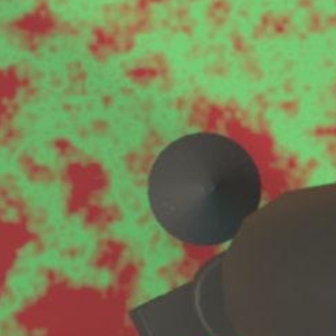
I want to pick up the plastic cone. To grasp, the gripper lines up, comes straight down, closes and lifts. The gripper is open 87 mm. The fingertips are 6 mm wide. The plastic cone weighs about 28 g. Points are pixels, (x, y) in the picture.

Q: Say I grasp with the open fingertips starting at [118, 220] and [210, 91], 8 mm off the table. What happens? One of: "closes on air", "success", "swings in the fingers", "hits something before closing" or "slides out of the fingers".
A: closes on air
